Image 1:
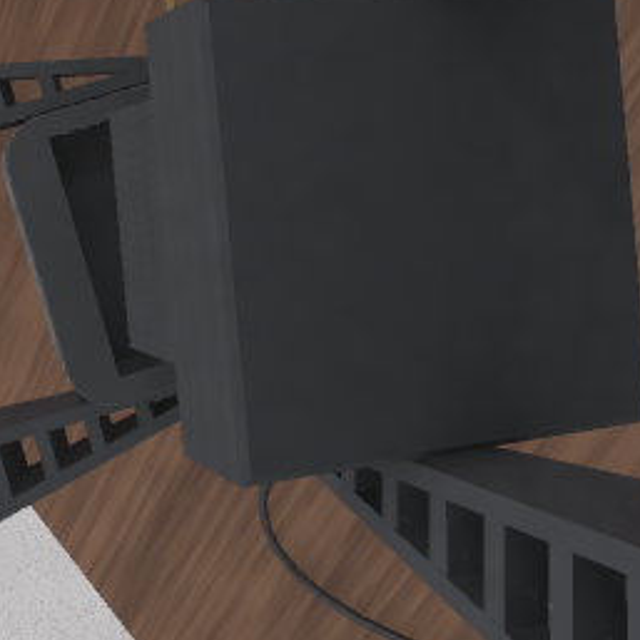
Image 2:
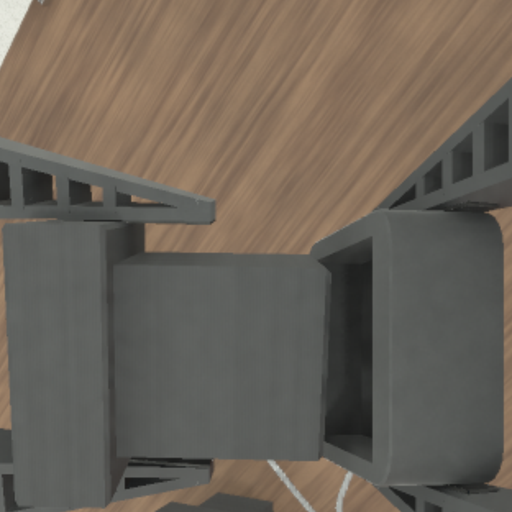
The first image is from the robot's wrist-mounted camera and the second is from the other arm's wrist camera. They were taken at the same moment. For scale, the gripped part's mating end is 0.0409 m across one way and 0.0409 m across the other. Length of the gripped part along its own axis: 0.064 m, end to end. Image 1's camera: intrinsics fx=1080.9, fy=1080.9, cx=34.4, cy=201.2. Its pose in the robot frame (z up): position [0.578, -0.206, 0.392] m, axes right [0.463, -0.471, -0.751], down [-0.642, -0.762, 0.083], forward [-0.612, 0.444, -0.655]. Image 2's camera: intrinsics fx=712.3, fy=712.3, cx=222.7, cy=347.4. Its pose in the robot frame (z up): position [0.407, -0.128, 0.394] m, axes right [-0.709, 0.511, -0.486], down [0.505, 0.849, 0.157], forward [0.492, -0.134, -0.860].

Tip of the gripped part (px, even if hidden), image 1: [225, 219]
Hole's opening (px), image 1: [202, 222]
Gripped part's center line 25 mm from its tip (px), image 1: [290, 219]
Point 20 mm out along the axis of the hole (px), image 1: [229, 226]
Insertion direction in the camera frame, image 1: [-0.07, -0.02, 1.00]
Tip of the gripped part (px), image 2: [318, 348]
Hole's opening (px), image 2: [338, 349]
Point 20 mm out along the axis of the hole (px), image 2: [252, 349]
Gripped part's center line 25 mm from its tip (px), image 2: [211, 346]
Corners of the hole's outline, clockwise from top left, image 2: [311, 262], [372, 235], [372, 463], [311, 435]
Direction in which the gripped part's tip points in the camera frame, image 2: [1.00, 0.02, -0.03]
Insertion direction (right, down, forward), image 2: [0.99, 0.00, 0.15]
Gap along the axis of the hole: 3.8 mm
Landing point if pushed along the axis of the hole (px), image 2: [333, 348]
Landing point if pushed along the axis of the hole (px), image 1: [220, 218]

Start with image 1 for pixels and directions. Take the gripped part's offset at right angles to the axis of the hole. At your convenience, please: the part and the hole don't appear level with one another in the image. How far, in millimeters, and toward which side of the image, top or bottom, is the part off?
Toward the top, 0.7 mm

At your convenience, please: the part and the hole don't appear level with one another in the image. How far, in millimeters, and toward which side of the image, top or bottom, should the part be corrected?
Toward the bottom, 0.7 mm

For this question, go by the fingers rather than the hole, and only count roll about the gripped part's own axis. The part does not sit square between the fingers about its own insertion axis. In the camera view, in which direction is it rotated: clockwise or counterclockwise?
Counterclockwise

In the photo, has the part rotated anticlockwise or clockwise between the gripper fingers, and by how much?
It has rotated 5° anticlockwise between the fingers.

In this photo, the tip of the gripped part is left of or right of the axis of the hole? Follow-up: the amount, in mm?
3.3 mm right

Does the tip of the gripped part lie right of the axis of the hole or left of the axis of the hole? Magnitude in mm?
3.3 mm right

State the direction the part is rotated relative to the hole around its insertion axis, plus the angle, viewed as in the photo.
clockwise, 11°

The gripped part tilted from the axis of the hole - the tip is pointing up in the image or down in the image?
Down

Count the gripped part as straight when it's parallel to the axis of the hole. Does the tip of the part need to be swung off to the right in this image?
Yes.

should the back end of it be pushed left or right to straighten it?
left
